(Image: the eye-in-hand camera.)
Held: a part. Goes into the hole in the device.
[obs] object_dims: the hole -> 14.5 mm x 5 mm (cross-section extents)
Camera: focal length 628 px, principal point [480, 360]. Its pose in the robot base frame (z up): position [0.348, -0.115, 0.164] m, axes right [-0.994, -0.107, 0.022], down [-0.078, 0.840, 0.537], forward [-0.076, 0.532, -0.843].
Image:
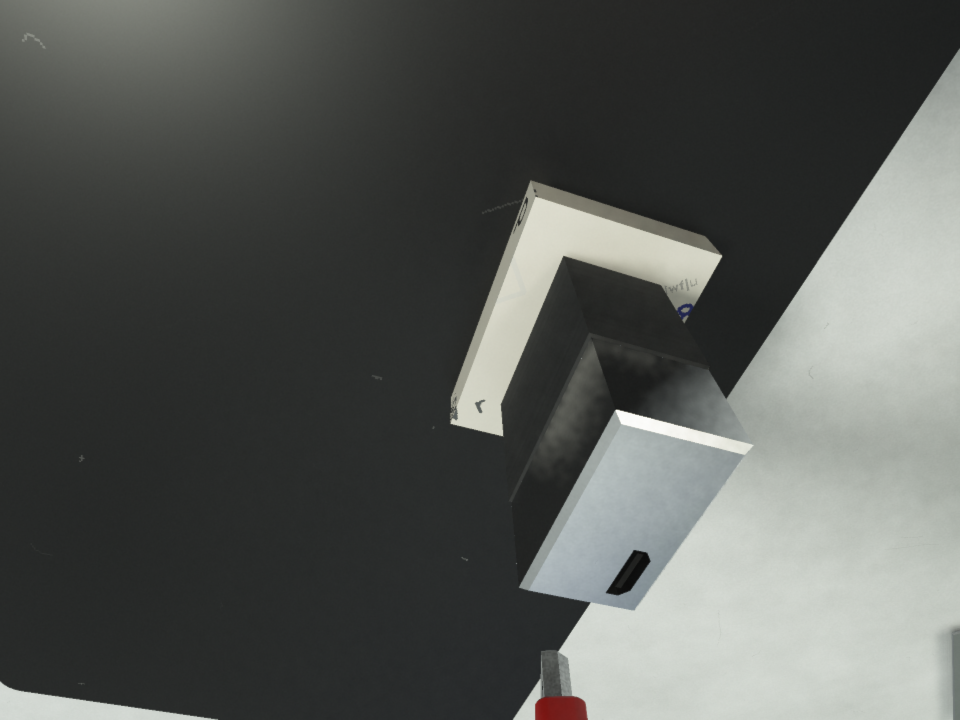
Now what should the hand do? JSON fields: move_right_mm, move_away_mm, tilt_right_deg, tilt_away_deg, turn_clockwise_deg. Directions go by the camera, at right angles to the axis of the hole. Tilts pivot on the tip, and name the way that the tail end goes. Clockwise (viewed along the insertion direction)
{"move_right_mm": 17.7, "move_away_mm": 11.5, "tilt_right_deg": 2, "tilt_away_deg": 0, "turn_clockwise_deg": 21}
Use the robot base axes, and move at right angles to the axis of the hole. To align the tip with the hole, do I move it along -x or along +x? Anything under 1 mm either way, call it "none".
-x
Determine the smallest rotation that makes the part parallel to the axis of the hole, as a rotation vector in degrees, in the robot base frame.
[1, -2, 0]
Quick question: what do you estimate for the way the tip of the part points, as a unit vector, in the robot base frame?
[-0.03, -0.01, -1.00]
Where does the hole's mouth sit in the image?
[629, 574]
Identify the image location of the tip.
[553, 673]
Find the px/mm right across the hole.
4.8
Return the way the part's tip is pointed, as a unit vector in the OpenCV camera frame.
[0.01, -0.54, 0.84]
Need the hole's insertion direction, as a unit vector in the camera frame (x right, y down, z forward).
[-0.02, -0.54, 0.84]
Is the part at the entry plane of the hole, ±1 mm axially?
No
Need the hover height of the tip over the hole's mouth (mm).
26
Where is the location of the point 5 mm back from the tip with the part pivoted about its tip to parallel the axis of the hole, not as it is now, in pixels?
[557, 703]
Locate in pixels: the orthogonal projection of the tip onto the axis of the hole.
[662, 695]
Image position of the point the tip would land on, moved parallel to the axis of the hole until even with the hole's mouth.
[538, 552]
